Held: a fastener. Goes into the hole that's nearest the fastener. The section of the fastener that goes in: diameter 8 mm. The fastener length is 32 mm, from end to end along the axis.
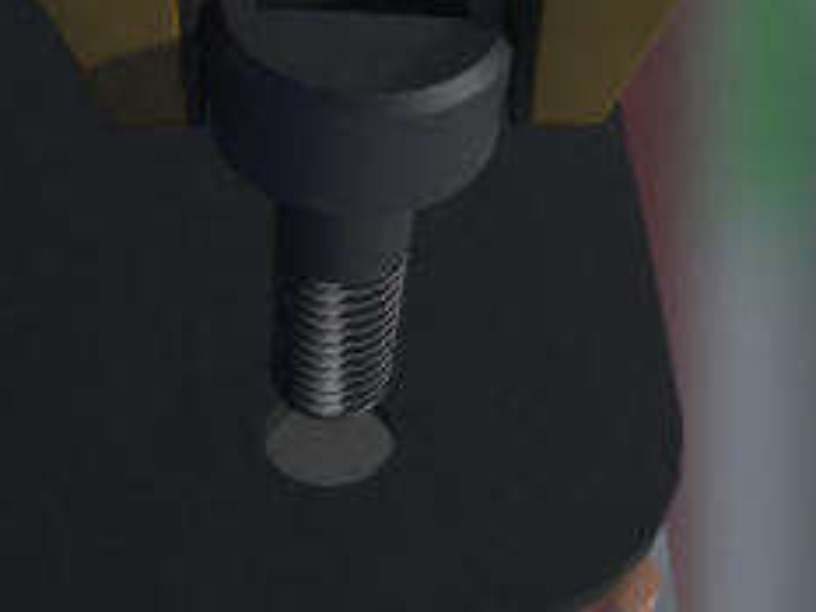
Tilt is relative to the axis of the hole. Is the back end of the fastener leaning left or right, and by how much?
Right, 4°
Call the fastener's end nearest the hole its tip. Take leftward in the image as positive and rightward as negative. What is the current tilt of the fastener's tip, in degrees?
4°
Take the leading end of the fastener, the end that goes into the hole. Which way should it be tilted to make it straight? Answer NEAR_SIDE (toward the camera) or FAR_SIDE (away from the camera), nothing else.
NEAR_SIDE
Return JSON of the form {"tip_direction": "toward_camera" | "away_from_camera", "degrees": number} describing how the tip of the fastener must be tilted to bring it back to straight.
{"tip_direction": "toward_camera", "degrees": 8}
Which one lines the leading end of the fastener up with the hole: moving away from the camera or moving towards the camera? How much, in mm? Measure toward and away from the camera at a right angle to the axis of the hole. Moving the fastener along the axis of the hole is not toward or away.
Away, 1 mm
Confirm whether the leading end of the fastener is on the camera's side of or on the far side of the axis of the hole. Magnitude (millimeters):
Camera's side, 1 mm
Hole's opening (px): (329, 434)
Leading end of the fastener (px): (329, 374)
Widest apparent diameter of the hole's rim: 131 px
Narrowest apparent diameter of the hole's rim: 99 px
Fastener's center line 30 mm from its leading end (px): (360, 28)
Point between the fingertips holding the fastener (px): (357, 98)
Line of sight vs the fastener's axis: 35°
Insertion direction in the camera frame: [0.00, 0.57, 0.82]
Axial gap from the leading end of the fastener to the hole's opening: 7 mm
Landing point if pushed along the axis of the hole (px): (331, 446)
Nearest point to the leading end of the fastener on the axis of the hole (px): (327, 362)
